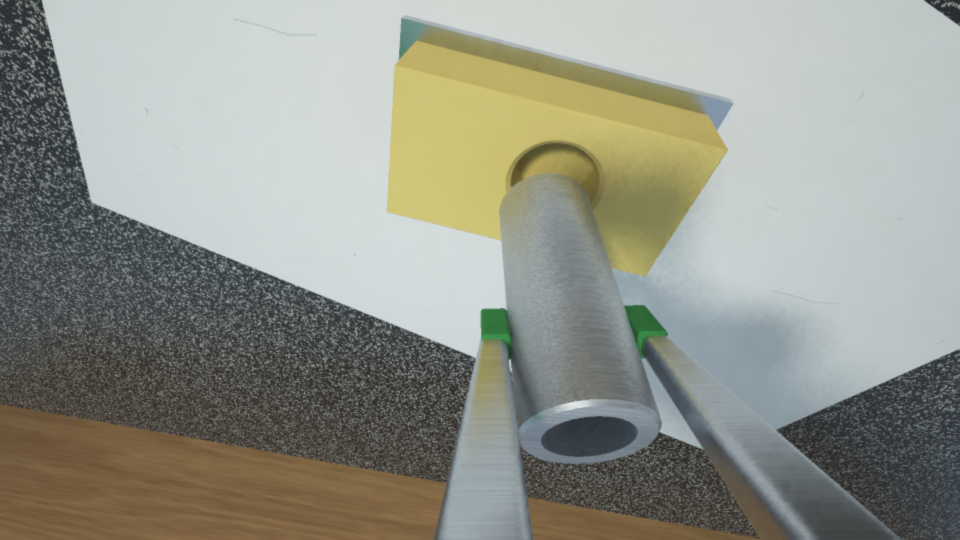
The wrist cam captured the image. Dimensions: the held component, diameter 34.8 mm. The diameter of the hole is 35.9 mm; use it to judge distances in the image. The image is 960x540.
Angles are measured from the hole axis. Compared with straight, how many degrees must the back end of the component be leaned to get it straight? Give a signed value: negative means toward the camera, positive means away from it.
-4°
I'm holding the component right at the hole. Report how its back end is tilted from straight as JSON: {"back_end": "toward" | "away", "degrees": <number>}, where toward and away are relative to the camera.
{"back_end": "away", "degrees": 4}
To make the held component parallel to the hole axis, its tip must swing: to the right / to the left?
Right
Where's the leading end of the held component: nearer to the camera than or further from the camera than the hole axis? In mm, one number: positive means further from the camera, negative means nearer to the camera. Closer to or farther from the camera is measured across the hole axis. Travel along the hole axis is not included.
2.5
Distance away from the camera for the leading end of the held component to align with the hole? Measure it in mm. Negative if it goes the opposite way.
-2.5
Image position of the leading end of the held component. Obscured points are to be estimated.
(543, 211)
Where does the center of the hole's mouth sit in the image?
(554, 186)
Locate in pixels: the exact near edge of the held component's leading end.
(546, 173)
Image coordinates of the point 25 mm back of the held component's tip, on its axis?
(552, 256)
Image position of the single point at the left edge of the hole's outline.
(510, 185)
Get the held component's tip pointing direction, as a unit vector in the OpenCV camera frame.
[-0.01, -0.72, 0.70]
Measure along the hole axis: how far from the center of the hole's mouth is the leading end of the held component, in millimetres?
14.4 mm
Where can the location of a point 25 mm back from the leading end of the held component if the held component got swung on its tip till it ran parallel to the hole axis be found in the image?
(541, 252)
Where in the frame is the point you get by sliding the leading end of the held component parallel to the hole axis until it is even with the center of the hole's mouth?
(545, 191)
